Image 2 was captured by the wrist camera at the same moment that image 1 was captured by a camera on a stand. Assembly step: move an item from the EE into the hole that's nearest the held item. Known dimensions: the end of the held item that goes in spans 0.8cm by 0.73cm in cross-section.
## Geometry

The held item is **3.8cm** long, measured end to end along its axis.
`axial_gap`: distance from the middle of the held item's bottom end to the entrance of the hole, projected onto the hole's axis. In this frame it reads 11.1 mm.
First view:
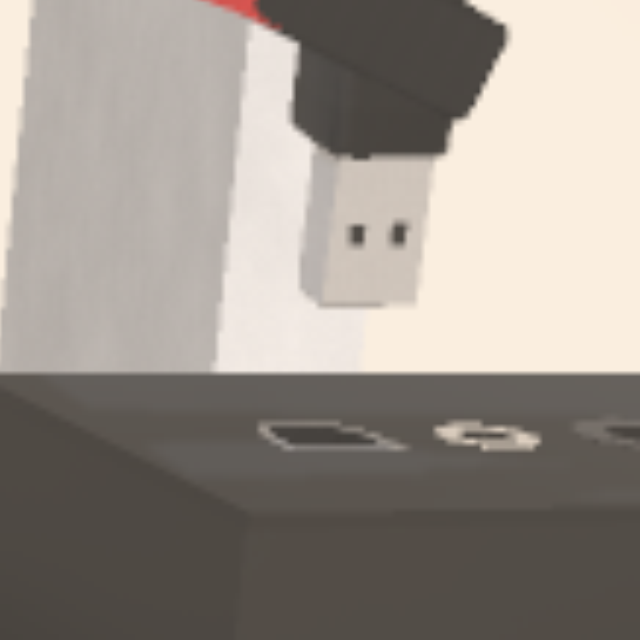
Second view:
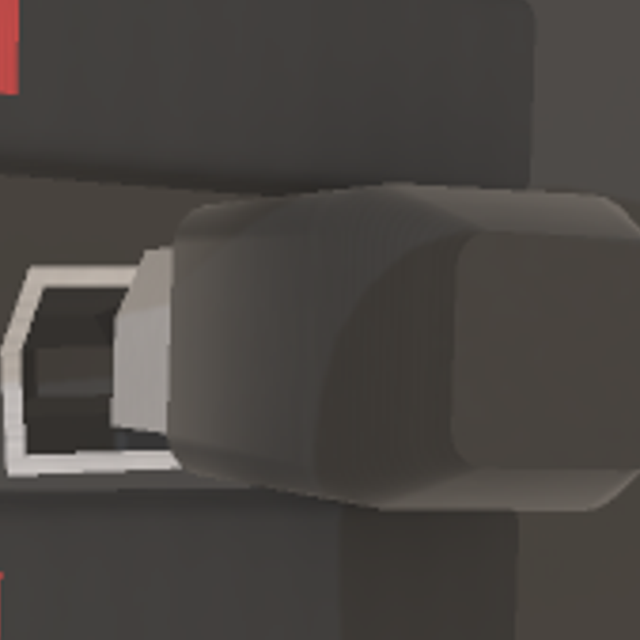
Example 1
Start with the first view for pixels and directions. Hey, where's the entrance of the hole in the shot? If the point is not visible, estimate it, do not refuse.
(324, 438)

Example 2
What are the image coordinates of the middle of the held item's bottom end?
(349, 293)

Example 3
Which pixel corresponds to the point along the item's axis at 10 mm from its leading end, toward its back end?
(365, 166)

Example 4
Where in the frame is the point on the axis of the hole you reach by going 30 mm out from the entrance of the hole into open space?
(364, 45)

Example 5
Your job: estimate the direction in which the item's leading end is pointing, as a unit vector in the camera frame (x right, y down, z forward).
[-0.12, 0.99, 0.10]

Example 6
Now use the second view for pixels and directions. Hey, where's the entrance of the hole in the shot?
(110, 368)

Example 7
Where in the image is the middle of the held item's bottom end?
(207, 340)

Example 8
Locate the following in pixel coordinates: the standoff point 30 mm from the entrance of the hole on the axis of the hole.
(346, 285)

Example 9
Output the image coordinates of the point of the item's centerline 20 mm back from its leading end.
(362, 345)

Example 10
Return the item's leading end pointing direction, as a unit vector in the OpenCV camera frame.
[-0.41, -0.02, 0.91]

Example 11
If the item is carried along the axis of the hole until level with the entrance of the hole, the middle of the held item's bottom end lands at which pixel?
(130, 366)

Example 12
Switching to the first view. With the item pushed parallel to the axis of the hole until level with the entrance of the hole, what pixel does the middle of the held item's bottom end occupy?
(334, 437)

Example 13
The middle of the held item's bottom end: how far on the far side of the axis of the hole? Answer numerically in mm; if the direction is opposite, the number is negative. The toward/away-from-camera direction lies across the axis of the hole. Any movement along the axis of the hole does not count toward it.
0.5

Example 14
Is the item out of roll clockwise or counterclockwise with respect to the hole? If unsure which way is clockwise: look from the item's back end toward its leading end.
clockwise

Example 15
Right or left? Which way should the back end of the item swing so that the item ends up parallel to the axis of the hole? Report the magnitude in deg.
left, 1 degree

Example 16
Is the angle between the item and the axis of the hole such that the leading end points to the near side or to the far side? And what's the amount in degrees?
far side, 7 degrees

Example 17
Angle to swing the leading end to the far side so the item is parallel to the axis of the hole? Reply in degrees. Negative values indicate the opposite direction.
-7

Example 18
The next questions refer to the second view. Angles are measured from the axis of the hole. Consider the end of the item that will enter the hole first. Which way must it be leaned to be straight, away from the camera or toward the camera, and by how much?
Toward the camera, 4°

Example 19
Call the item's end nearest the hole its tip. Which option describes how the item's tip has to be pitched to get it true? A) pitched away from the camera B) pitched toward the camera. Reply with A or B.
B
